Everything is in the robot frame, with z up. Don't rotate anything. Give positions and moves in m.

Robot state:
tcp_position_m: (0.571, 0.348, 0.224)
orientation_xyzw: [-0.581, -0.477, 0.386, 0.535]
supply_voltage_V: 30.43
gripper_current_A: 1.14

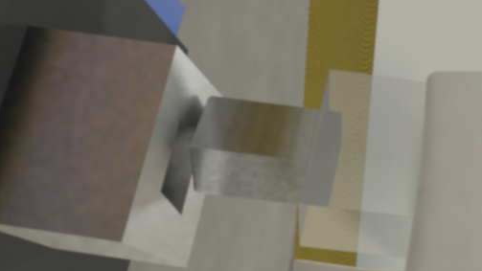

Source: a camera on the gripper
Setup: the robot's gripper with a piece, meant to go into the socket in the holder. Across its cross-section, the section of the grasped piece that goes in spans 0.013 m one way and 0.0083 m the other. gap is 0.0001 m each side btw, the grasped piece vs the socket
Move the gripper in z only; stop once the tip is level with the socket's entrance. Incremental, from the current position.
(0.000, 0.000, -0.001)

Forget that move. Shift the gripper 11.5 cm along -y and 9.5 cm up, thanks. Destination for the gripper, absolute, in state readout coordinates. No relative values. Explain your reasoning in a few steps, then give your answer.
Now at (0.571, 0.348, 0.224)
Move by (0.000, -0.115, 0.095)
x: 0.571 + 0.000 = 0.571
y: 0.348 - 0.115 = 0.233
z: 0.224 + 0.095 = 0.319
=> (0.571, 0.233, 0.319)
